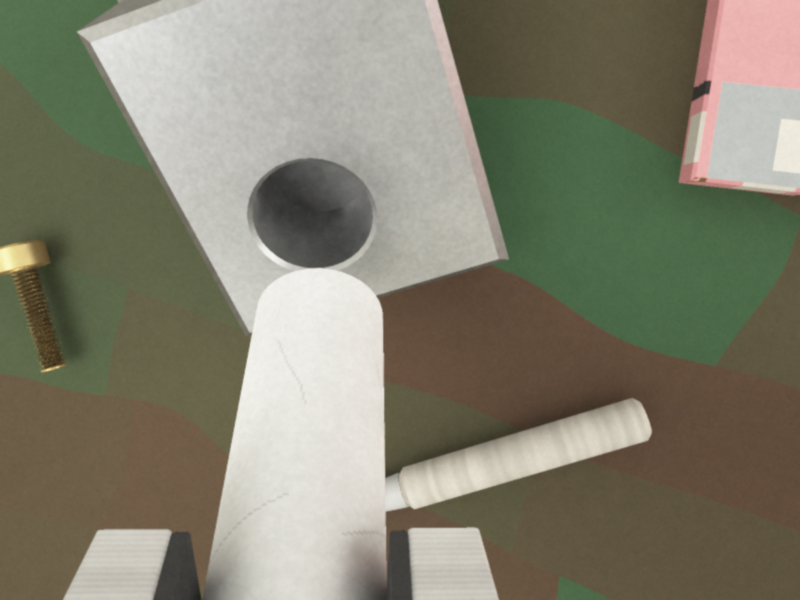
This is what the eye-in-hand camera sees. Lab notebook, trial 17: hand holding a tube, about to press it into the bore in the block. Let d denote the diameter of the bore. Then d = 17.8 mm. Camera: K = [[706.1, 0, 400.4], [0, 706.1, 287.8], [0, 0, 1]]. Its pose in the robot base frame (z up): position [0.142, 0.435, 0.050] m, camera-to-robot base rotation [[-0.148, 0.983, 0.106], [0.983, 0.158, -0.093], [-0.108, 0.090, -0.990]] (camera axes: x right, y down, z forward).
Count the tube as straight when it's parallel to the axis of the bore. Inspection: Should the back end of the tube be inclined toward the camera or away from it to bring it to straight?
The back end should be inclined 8° toward the camera.
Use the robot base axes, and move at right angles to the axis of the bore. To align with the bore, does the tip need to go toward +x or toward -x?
-x
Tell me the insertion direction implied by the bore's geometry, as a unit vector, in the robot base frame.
[-0.43, -0.21, -0.88]
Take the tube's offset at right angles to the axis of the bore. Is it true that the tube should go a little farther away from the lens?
No
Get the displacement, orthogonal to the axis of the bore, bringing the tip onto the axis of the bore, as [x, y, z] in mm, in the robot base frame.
[-6.5, -2.0, 3.7]
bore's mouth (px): (312, 219)
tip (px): (320, 317)
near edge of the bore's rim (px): (318, 163)
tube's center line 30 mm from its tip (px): (303, 513)
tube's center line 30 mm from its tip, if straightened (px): (304, 488)
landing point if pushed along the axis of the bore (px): (325, 263)
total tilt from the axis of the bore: 8°
